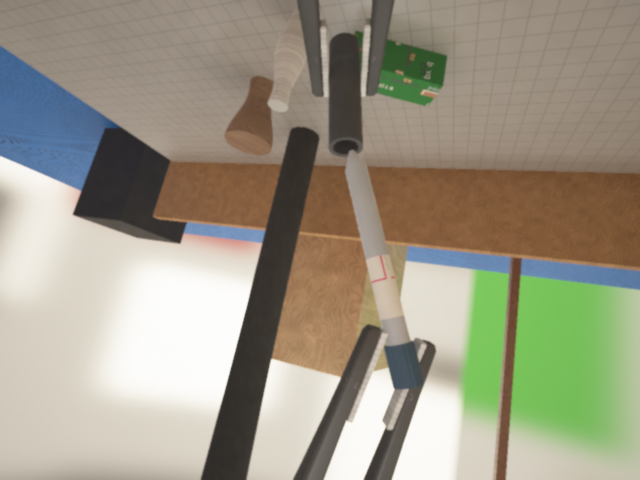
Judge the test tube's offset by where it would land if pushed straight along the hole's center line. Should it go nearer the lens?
No
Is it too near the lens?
Yes
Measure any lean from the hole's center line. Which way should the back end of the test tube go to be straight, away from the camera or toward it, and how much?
Toward the camera, 6.9 degrees.
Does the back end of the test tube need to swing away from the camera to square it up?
No
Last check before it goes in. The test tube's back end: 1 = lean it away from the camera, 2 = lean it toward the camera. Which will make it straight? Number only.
2
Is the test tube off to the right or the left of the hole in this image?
The right
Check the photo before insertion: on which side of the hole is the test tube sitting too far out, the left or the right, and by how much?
The right, 2.3 mm
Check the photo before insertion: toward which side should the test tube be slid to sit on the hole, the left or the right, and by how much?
The left, 2.3 mm
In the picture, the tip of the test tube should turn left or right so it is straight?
right
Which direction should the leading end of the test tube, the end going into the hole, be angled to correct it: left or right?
right
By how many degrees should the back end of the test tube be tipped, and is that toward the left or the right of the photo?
11.5°, toward the left.
